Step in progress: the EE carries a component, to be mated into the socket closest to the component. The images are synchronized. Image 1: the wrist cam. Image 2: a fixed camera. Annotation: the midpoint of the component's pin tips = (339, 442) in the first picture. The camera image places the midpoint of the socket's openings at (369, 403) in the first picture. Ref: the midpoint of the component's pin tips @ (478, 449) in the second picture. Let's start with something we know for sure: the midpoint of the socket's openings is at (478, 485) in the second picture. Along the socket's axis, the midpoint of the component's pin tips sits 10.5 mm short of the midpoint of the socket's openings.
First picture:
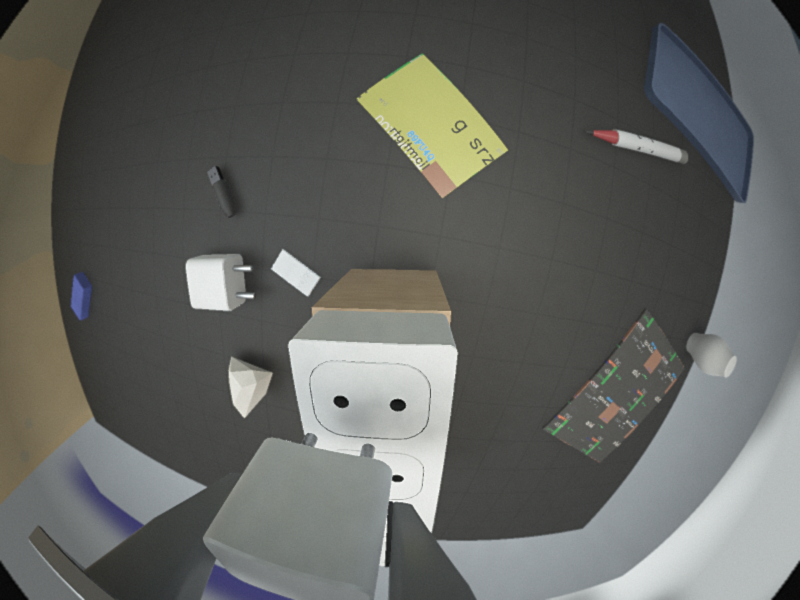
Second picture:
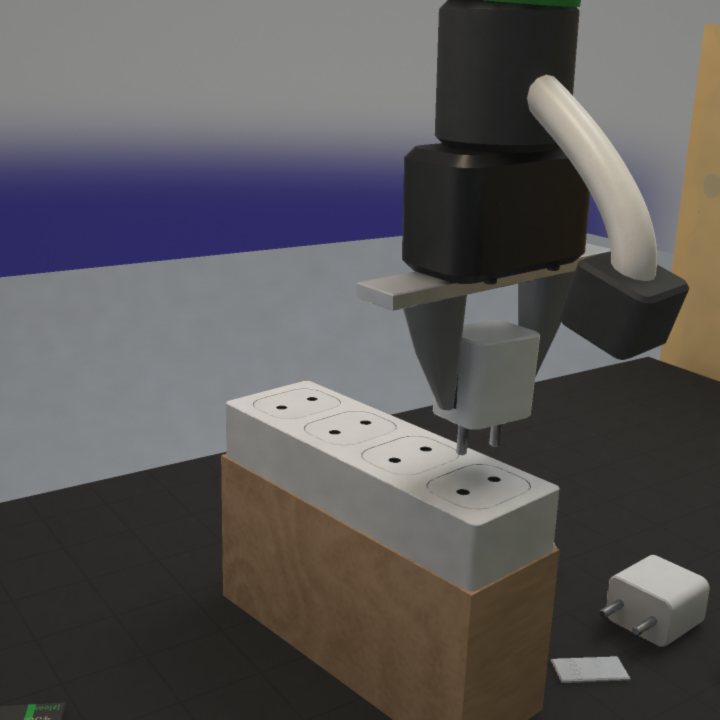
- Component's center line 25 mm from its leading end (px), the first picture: (317, 503)
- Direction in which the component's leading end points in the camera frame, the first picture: [0.09, -0.29, 0.95]
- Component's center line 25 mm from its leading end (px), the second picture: (484, 392)
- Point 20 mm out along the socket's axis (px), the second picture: (482, 439)
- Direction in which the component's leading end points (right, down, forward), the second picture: [-0.06, 0.96, 0.29]
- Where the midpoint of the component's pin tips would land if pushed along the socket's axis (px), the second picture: (476, 472)
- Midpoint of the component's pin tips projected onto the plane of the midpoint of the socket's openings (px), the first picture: (346, 422)
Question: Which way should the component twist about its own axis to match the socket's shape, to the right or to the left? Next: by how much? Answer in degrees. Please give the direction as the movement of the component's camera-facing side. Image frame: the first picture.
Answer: 4.5° left
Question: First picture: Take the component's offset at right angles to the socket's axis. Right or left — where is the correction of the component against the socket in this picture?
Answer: Right
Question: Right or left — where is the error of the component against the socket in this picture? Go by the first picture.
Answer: Left
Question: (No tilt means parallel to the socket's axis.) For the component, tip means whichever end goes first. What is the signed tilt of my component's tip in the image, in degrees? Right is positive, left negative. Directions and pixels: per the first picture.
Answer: 2.3°
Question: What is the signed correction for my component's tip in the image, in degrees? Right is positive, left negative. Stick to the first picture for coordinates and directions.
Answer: -2.3°
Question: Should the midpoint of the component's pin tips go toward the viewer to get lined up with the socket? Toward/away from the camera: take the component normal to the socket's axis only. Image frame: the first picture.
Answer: Yes
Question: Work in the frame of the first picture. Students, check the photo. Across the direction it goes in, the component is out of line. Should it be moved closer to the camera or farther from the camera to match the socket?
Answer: Closer
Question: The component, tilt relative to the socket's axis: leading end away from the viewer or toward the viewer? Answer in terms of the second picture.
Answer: Toward
